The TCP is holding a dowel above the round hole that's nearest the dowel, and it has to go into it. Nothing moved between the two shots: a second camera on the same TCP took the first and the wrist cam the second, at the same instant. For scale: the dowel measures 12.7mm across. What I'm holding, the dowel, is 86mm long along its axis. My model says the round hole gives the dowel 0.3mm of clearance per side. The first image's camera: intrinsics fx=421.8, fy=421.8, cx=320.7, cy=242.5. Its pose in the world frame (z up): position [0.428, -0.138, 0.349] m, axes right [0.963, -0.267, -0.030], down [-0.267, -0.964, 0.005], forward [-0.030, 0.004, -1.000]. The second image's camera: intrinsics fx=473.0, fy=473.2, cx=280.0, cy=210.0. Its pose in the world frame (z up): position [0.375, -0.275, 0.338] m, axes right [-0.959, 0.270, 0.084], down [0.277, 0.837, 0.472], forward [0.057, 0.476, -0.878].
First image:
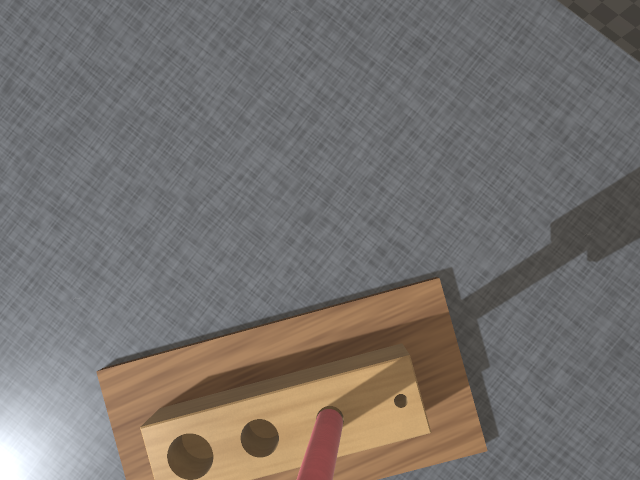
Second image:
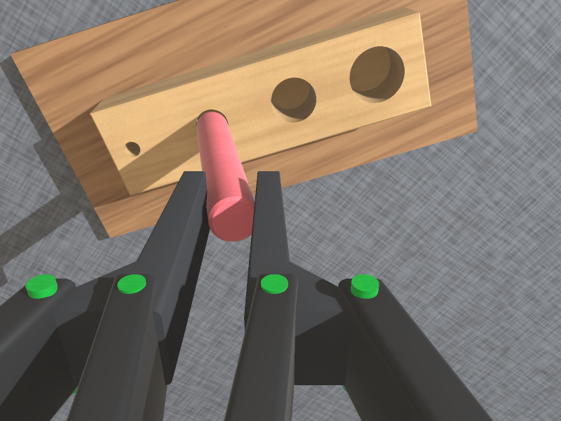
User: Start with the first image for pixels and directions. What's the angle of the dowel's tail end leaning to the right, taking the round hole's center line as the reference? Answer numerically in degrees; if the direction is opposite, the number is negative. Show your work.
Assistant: Leading end at [329, 421]
30 mm back along its center line: [321, 455]
If it were straight, that would be at [329, 453]
The difference has a component of 8.1 px to the left
At about 2.49 px/mm, that's 8.1 / 2.49 = 3.3 mm
Its tail end leans asin(3.3 / 30) = 6° that way, so its leading end points to the right
Answer: -6

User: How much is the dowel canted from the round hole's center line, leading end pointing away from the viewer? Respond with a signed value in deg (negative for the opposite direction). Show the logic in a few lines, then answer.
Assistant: Leading end at [329, 421]
30 mm back along its center line: [321, 455]
If it were straight, that would be at [329, 453]
The difference has a component of 3.1 px away from the viewer
At about 2.48 px/mm, that's 3.1 / 2.48 = 1.2 mm
Its tail end leans asin(1.2 / 30) = 2° that way, so its leading end points toward the viewer
Answer: -2
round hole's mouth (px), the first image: [330, 419]
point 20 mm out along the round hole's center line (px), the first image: [329, 439]
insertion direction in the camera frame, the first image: [0.03, 0.00, 1.00]
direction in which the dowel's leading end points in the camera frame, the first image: [0.14, -0.04, 0.99]
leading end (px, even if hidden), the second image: [212, 126]
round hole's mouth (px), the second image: [212, 125]
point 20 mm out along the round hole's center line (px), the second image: [209, 142]
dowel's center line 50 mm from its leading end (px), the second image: [222, 170]
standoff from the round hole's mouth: 1.8 mm
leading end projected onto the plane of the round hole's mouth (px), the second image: [212, 125]
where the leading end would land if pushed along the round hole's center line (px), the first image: [329, 419]

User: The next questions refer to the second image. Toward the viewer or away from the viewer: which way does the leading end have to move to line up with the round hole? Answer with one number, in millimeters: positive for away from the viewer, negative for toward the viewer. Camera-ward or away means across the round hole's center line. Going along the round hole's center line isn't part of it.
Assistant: 0.0
